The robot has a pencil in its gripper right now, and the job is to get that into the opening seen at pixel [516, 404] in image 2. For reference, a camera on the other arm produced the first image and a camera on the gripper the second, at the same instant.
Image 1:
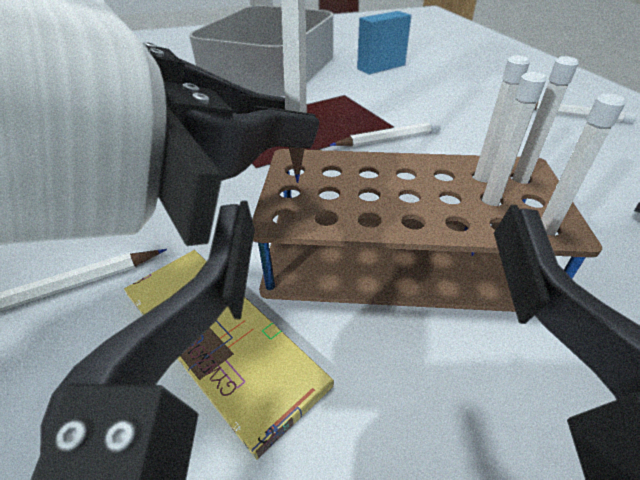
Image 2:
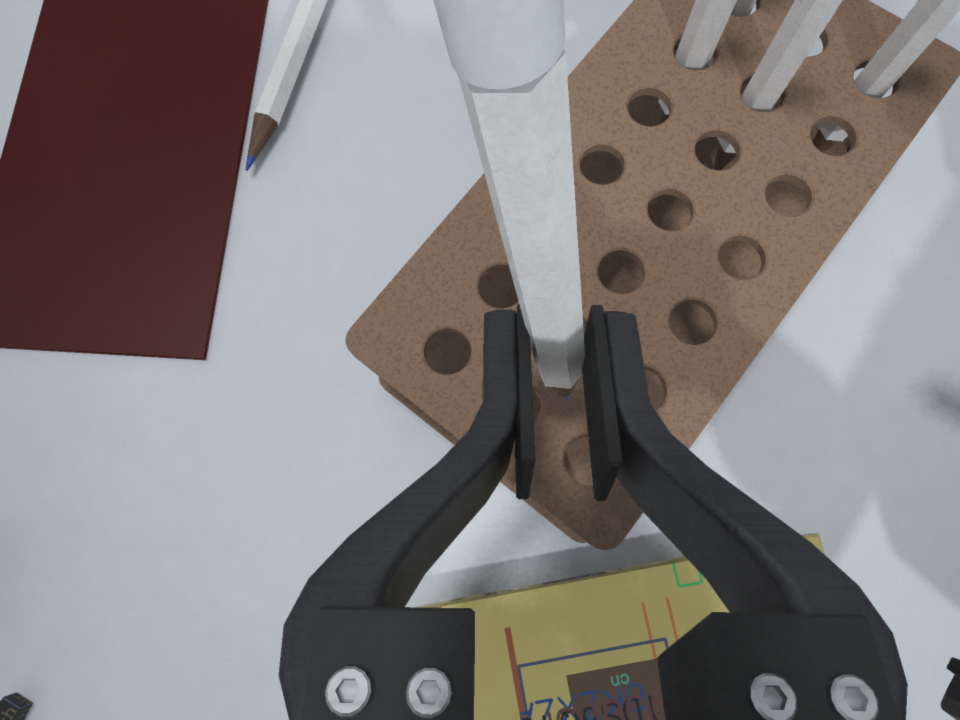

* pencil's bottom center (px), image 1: [297, 182]
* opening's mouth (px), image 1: [289, 190]
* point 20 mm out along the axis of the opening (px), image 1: [286, 155]
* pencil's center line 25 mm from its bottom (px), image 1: [296, 128]
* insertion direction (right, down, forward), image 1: [0.00, 0.74, 0.68]
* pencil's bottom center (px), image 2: [565, 398]
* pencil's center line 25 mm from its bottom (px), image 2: [558, 352]
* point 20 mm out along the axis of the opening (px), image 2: [518, 385]
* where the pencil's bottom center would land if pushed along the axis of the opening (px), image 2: [561, 406]
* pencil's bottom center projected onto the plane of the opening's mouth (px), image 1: [298, 201]
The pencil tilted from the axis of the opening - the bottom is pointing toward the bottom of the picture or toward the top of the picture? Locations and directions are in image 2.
down
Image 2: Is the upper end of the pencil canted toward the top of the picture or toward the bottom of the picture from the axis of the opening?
up
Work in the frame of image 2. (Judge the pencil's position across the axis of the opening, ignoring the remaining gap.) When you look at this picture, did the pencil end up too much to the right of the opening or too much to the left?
right
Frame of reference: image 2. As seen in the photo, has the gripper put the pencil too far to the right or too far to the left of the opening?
It has put it too far to the right.
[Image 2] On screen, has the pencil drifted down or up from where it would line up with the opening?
Down
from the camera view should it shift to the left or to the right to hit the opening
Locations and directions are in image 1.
to the left
